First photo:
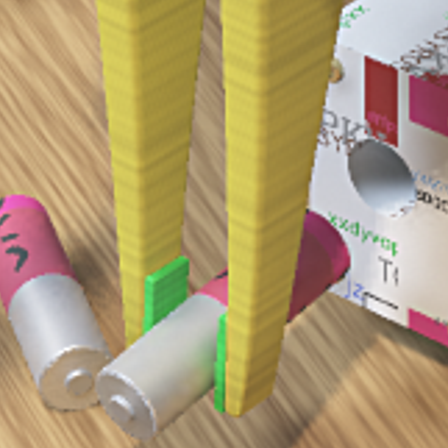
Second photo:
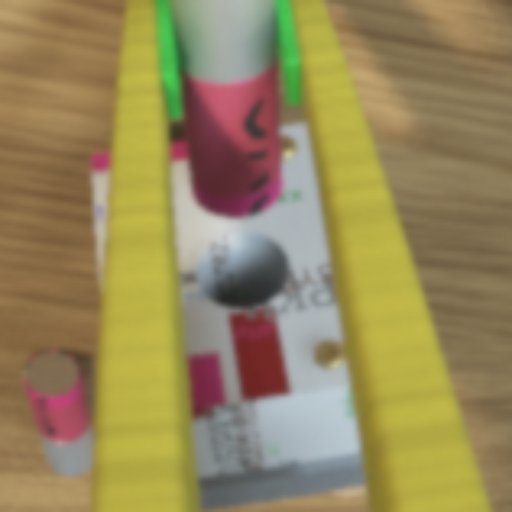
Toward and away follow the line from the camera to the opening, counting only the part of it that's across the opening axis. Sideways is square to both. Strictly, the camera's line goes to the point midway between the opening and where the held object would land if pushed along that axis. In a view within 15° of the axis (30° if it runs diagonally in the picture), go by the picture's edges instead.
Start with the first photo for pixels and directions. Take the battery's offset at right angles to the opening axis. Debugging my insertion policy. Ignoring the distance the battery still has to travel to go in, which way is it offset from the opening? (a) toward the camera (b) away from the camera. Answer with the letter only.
b

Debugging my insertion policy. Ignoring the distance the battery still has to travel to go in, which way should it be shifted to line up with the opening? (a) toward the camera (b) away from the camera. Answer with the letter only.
a

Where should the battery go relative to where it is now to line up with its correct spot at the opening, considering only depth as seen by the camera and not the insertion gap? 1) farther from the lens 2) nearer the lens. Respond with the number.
2

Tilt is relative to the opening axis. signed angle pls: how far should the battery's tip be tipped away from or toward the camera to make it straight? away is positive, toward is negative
+7°

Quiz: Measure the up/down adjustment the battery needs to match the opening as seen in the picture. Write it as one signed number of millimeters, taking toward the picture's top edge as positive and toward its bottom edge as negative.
+2.8 mm

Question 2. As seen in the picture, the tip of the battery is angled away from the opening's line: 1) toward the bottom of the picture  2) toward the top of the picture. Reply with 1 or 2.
2

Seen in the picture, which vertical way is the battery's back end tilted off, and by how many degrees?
Down, 4°
